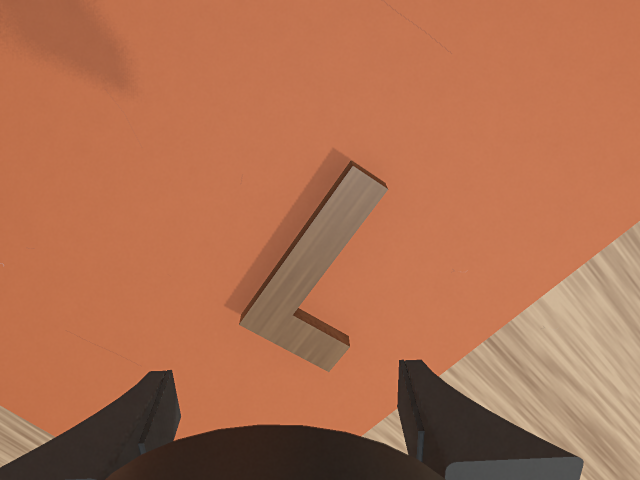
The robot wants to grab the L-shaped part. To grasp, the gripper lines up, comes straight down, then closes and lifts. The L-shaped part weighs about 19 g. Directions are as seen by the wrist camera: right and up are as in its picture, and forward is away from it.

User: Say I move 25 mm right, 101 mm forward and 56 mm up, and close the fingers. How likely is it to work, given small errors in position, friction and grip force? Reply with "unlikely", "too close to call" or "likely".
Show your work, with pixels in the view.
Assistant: Open fingertips: (285, 217) and (415, 212)
Their height above the table: 6 mm
Way in: clear.
The fingers overlap it by 4 mm from their tips.
Width at the pads: 40 mm
Once gripped, the pads press on it head-on.
Weight: about 19 g
Center of mass: (309, 279), 40 mm horizontally from the middle of where it's gripped
The pads can hold that.
Answer: likely

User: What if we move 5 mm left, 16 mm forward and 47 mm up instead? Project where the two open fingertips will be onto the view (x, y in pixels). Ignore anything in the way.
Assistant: (176, 234) and (375, 226)

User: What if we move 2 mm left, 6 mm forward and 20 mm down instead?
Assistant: (175, 453) and (388, 444)

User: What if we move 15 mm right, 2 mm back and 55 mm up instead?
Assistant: (227, 205) and (451, 196)
